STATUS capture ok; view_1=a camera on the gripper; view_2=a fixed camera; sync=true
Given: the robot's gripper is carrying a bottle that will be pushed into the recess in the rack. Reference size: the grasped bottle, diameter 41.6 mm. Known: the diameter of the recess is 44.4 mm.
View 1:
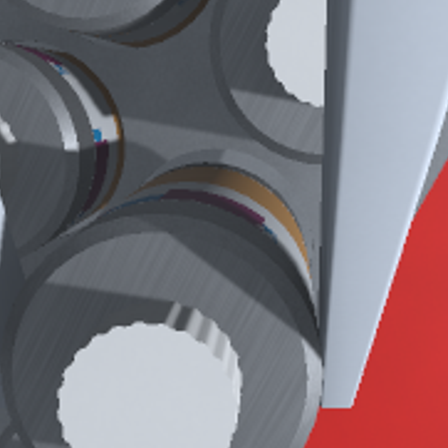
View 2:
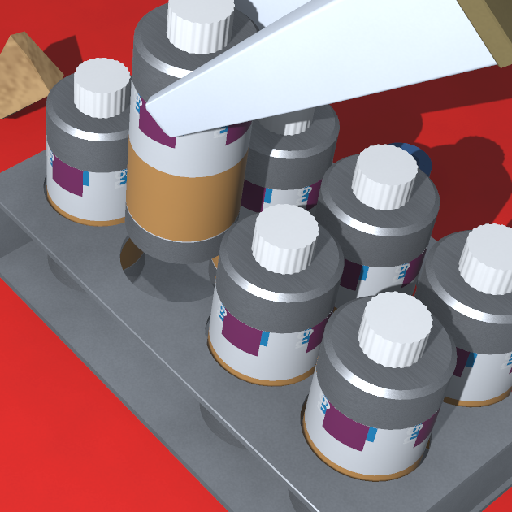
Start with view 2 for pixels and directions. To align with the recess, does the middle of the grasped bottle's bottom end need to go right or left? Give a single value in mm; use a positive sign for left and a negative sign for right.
0
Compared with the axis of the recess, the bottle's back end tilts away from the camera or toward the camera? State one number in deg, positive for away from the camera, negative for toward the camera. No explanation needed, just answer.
0
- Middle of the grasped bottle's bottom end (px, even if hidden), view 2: x=180, y=225
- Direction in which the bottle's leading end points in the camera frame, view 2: [-0.02, 0.69, 0.72]
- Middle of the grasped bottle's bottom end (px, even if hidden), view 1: x=209, y=260
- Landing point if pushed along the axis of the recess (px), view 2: x=177, y=256
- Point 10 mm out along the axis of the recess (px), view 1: x=214, y=253
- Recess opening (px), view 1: x=217, y=246
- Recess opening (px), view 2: x=178, y=257
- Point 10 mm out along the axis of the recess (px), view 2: x=179, y=239
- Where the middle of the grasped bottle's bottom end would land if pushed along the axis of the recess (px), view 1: x=215, y=247
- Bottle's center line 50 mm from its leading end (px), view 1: x=188, y=311
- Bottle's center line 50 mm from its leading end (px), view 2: x=190, y=125
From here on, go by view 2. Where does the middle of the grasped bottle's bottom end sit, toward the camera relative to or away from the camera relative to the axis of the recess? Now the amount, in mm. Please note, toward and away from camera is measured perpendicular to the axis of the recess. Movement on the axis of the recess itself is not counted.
0 mm
